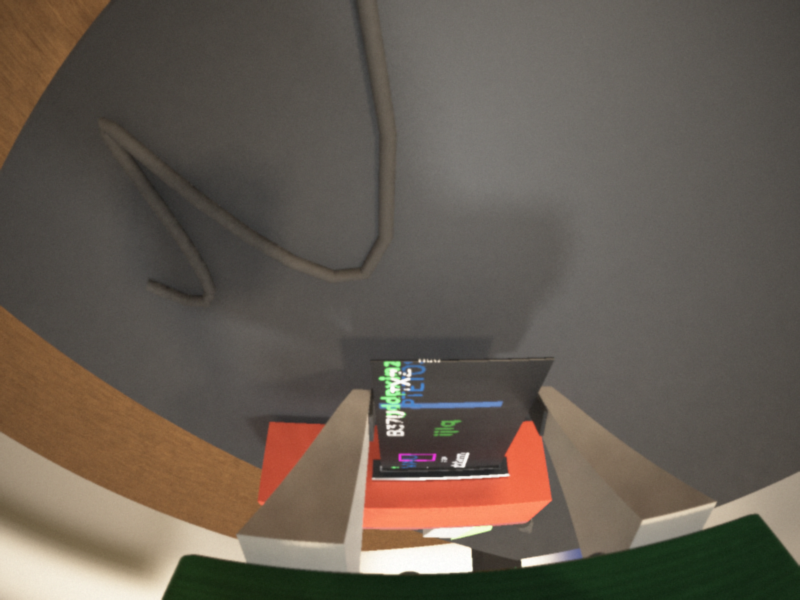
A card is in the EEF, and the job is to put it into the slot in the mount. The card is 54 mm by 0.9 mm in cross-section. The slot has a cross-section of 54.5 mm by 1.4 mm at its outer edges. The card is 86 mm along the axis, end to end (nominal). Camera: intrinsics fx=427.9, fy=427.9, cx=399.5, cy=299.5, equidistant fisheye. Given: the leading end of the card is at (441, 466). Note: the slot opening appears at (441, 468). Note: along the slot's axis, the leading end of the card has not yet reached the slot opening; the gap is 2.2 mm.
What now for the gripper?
It's lined up and straight, so push it straight in.
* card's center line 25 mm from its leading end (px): (446, 445)
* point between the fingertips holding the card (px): (453, 400)
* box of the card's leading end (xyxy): [384, 463, 496, 468]
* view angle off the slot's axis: 20.2 deg
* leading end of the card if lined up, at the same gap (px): (441, 466)
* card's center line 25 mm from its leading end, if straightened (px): (446, 445)
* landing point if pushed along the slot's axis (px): (440, 468)
